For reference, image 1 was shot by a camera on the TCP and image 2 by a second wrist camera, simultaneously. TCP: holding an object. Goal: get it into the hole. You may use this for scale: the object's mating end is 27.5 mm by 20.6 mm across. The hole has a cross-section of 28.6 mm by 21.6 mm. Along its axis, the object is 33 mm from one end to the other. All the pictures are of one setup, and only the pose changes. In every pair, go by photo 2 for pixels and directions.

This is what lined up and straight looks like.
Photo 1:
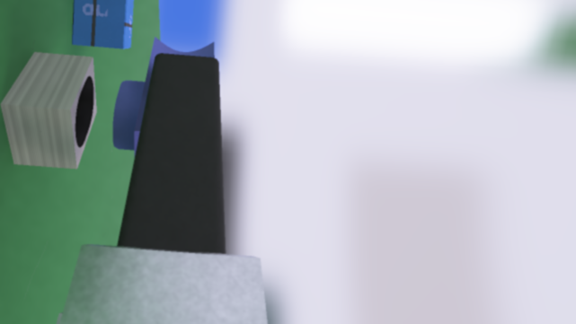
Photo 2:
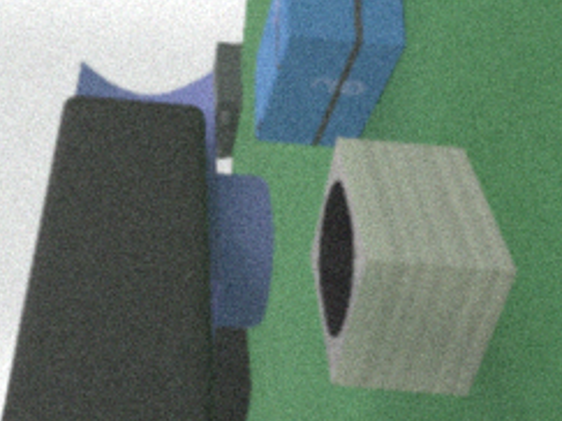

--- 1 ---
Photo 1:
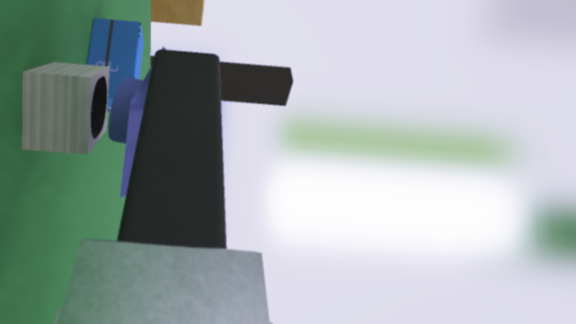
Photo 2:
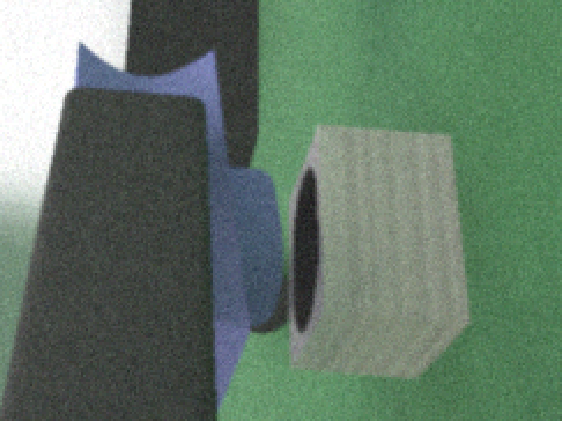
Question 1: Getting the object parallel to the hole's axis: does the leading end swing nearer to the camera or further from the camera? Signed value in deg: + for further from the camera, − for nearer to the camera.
-6
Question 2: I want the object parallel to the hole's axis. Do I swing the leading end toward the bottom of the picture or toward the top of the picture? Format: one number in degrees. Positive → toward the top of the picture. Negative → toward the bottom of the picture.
-1
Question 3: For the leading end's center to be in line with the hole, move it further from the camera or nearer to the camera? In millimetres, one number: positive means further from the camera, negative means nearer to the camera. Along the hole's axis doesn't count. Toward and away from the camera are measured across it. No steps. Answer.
-0.1
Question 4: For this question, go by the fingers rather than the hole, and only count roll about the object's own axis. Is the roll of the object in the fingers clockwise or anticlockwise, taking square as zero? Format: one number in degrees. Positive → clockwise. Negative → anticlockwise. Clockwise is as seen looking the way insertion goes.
12
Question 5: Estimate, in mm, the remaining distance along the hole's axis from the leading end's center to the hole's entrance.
6.8 mm

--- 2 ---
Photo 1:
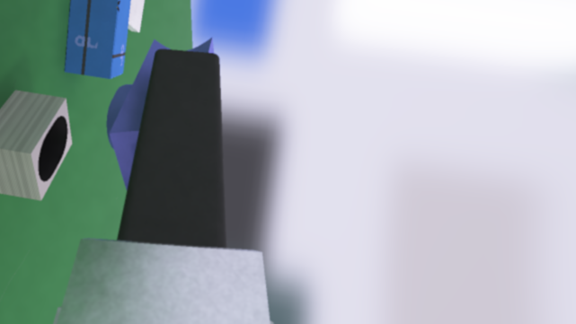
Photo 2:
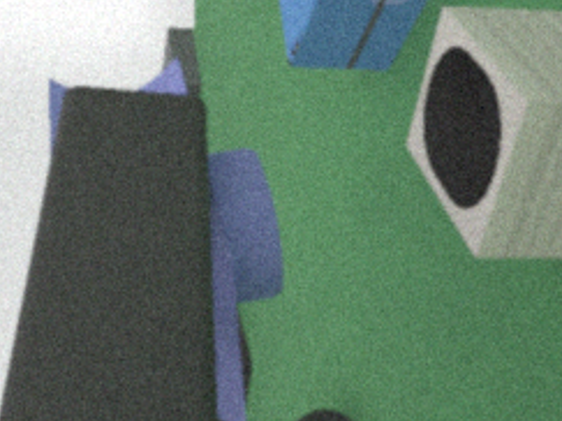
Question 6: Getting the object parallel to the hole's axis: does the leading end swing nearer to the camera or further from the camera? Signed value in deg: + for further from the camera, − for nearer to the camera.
6
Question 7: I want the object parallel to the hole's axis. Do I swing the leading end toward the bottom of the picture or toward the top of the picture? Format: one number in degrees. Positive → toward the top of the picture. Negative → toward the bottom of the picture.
-10
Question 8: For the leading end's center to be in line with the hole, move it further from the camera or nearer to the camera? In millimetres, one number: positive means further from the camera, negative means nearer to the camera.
-12.2
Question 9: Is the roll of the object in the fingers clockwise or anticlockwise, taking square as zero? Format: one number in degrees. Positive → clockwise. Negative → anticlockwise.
-1
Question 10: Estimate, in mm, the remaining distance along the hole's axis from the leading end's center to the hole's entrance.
26.8 mm

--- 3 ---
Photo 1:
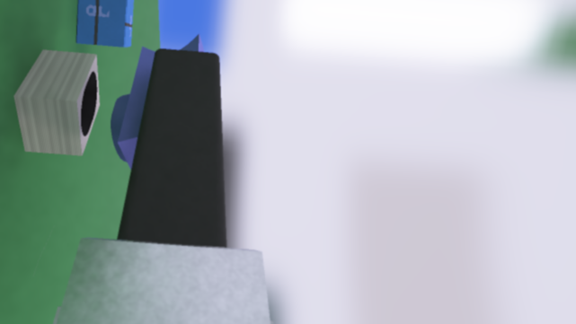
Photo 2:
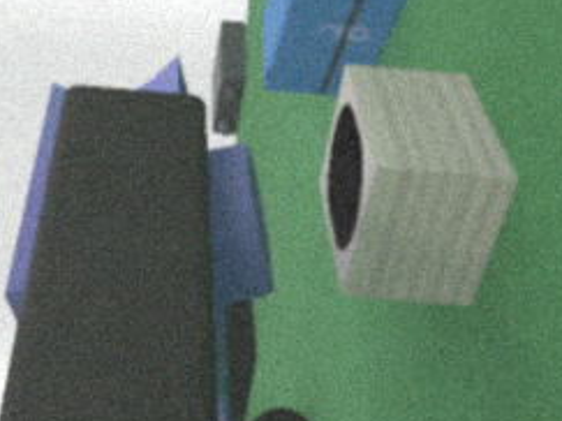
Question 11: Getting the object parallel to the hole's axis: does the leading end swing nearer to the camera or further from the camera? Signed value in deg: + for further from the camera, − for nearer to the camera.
11
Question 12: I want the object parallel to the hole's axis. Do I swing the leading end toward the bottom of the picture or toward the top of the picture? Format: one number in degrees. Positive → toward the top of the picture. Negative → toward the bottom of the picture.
-16
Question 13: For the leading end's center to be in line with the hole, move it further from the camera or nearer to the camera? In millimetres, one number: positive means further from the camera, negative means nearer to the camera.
11.4
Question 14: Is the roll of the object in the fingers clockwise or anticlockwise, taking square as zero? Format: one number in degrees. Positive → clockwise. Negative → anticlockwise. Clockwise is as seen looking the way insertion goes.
0
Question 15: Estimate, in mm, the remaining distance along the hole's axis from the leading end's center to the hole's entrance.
15.3 mm

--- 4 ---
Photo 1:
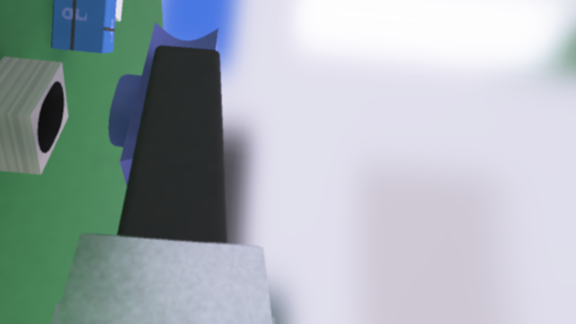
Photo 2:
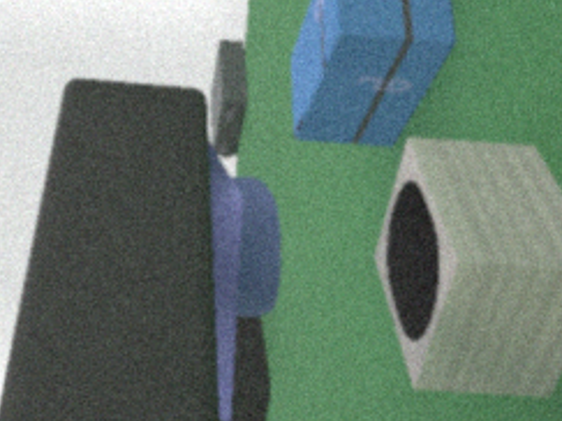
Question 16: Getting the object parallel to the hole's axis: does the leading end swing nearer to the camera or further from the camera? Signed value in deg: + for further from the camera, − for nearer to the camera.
-2
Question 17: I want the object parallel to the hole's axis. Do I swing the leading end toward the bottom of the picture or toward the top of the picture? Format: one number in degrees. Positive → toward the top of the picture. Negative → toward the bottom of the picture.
-4
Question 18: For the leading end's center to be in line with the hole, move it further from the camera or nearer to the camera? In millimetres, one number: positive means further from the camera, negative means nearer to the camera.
-5.2
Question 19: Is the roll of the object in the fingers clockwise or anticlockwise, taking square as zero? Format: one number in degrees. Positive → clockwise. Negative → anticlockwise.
-19
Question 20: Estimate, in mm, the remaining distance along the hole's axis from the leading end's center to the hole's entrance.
23.1 mm

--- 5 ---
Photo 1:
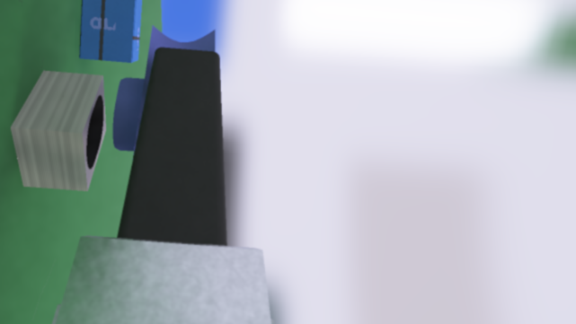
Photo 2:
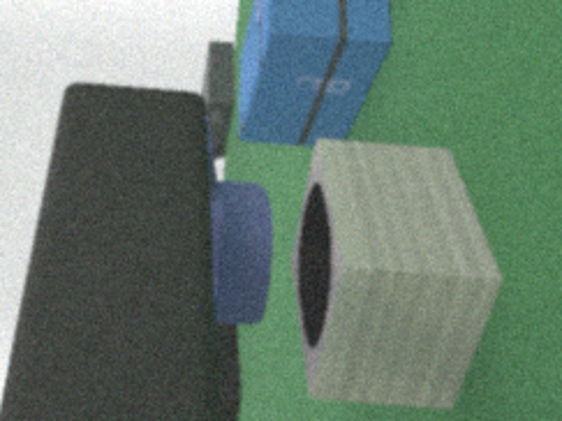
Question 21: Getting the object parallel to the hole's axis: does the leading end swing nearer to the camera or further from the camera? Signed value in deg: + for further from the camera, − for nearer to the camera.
1
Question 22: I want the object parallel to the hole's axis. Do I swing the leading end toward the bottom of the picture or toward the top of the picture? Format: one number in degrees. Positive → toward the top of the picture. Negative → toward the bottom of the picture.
-1
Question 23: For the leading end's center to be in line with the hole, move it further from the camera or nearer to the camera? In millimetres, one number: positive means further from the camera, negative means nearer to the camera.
-7.5
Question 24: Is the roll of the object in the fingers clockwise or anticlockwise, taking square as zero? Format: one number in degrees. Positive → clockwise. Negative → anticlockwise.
-16
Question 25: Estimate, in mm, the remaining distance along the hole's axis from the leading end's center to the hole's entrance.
7.2 mm
